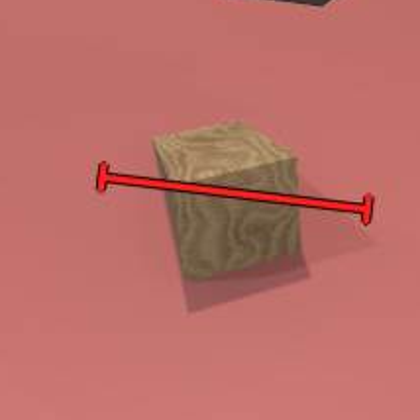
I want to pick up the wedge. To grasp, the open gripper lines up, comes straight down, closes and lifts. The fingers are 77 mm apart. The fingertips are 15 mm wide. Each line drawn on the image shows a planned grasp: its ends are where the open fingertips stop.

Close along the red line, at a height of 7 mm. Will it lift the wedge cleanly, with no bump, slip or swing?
Yes
